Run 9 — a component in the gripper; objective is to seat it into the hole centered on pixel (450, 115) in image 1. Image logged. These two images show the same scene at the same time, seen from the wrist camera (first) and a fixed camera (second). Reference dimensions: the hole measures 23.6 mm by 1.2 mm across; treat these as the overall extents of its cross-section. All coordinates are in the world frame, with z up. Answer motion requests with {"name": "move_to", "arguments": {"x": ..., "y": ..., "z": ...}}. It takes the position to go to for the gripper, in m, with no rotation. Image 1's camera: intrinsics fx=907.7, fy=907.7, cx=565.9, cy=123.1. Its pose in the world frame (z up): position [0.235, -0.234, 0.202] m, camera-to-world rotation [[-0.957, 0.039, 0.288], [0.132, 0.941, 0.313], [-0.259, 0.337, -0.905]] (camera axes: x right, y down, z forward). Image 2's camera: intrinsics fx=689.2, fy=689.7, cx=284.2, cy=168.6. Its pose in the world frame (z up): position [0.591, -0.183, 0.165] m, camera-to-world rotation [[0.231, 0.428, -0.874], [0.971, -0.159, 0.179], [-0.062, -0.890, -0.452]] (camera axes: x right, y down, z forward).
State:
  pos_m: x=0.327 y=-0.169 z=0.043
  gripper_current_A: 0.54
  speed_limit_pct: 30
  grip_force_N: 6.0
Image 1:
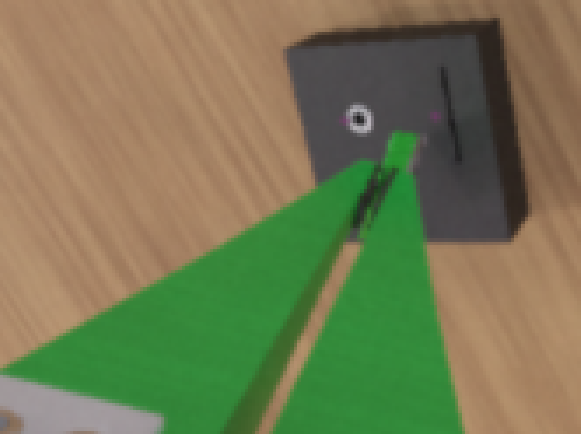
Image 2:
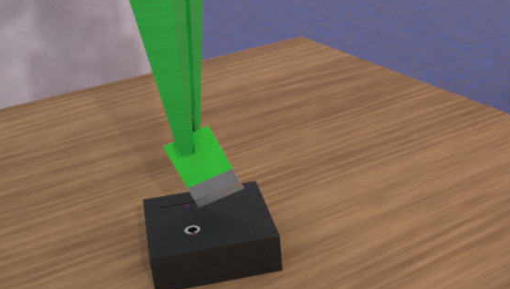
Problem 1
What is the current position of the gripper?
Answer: x=0.327 y=-0.169 z=0.043
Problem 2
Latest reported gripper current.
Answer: 0.54 A
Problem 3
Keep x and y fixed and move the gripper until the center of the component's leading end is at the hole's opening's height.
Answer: {"name": "move_to", "arguments": {"x": 0.327, "y": -0.169, "z": 0.038}}
